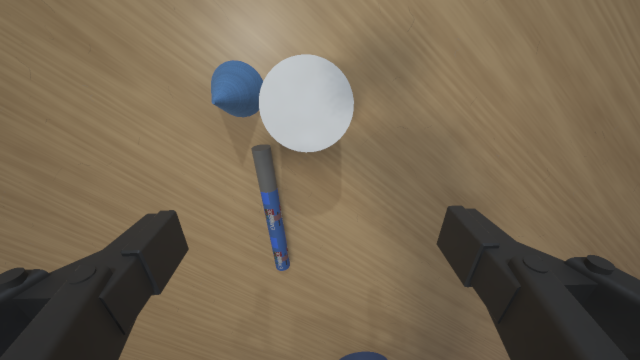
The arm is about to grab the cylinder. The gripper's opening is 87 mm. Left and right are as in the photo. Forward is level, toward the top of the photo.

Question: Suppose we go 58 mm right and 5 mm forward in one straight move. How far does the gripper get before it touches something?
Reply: All the way
